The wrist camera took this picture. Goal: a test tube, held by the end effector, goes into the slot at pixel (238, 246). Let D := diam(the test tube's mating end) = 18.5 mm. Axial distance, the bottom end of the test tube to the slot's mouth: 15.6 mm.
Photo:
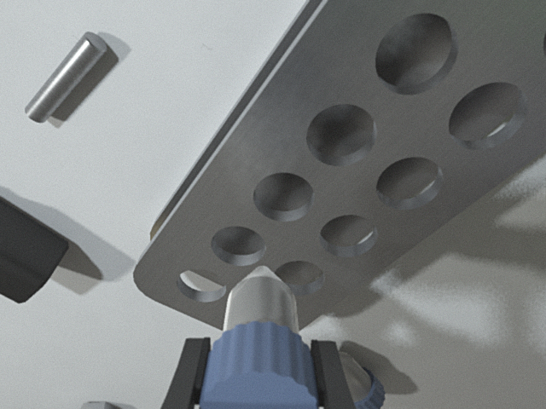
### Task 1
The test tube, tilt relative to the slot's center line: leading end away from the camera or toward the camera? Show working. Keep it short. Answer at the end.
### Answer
Leading end at (262, 272)
30 mm back along its center line: (260, 339)
If it were straight, that would be at (254, 361)
The difference has a component of 18.6 px toward the camera
At about 2.28 px/mm, that's 18.6 / 2.28 = 8.2 mm
Its rear end leans asin(8.2 / 30) = 16° that way, so its leading end points away from the camera
Final answer: away
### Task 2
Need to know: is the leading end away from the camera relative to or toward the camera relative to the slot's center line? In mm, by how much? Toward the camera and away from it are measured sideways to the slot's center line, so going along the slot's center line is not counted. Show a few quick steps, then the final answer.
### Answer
Leading end at (262, 272), slot at (238, 246)
Gap along the axis ≈ 15.6 mm
Pushed straight in, it lands at (265, 237)
Its miss has a component of 12.2 px toward the camera
Scale that way ≈ 2.12 px/mm
Offset = 12.2 / 2.12 = 5.8 mm
Final answer: toward, 5.8 mm
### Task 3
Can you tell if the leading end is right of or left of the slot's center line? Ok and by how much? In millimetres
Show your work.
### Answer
Leading end at (262, 272), slot at (238, 246)
Gap along the axis ≈ 15.6 mm
Pushed straight in, it lands at (265, 237)
Its miss has a component of 25.8 px right
Scale that way ≈ 2.93 px/mm
Offset = 25.8 / 2.93 = 8.8 mm
Final answer: right, 8.8 mm
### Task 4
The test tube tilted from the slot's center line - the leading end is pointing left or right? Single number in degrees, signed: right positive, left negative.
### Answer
-1
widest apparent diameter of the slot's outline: 55 px
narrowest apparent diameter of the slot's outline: 39 px
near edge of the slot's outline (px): (240, 226)
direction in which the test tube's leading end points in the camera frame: [0.00, -0.40, 0.91]
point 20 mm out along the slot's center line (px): (231, 291)
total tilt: 16°
